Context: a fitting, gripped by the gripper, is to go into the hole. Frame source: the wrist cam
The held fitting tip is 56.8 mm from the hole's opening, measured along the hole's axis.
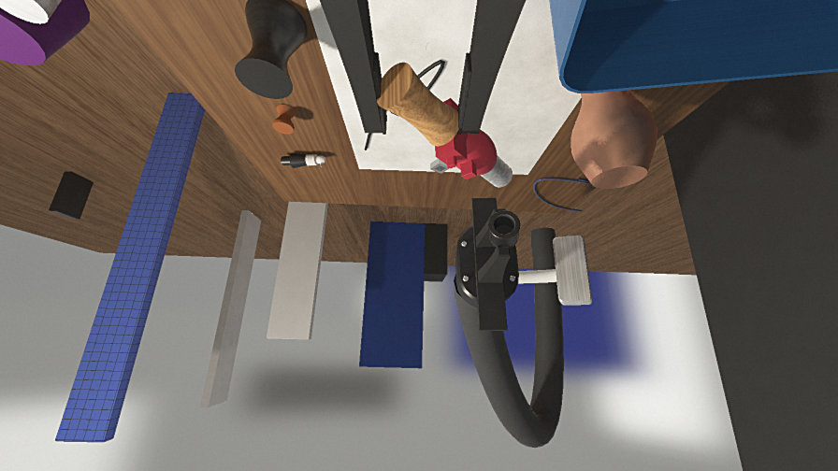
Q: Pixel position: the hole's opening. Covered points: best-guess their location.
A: (504, 224)
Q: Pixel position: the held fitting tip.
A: (501, 176)
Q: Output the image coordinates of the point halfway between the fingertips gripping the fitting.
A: (421, 125)
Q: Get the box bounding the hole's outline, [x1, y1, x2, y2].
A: [493, 214, 514, 233]
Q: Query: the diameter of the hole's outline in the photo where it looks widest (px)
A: 21
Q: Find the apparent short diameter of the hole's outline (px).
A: 19
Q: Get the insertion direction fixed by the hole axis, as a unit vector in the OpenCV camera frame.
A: [0.23, 0.34, 0.91]
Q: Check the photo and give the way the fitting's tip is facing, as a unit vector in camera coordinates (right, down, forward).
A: [0.61, 0.21, 0.76]
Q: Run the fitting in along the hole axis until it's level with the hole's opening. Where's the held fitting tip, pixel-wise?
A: (501, 218)
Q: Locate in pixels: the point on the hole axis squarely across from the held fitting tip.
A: (505, 183)
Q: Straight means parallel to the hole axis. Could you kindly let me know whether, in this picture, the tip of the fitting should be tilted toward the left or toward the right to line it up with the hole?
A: The tip should be tilted toward the left.
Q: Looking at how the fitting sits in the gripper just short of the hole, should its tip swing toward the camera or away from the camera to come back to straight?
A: Its tip should swing 7° toward the camera.
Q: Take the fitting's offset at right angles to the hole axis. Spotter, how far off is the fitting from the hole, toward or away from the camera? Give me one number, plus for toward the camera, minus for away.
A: -4.0 mm
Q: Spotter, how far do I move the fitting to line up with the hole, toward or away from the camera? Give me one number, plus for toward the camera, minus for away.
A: +4.0 mm
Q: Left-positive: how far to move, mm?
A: -1.9 mm
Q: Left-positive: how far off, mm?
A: 1.9 mm
